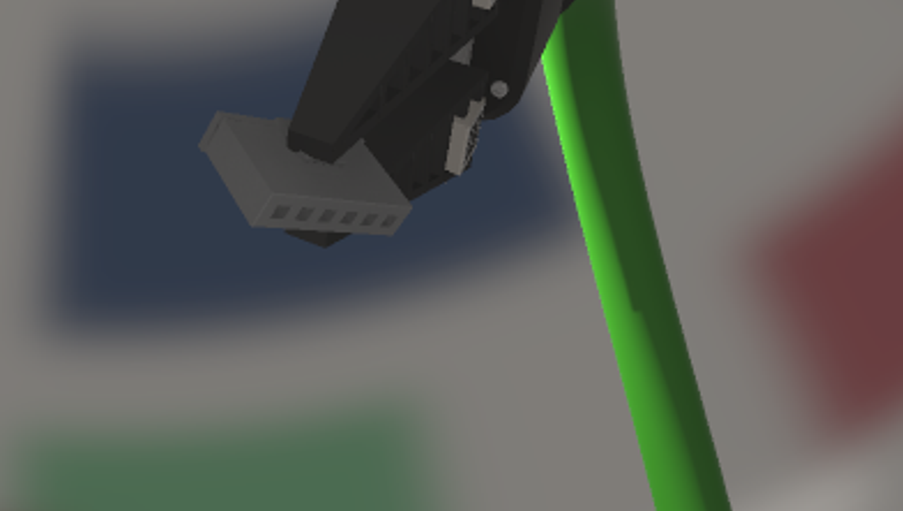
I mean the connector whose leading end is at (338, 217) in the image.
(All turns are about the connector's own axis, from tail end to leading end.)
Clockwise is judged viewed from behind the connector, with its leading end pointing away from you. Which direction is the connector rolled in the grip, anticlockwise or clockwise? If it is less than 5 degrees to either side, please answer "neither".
Anticlockwise
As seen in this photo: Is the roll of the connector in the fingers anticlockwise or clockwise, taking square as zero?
Clockwise
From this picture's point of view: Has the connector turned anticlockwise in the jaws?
No
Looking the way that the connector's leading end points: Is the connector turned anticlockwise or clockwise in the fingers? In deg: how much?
Anticlockwise, 28 degrees
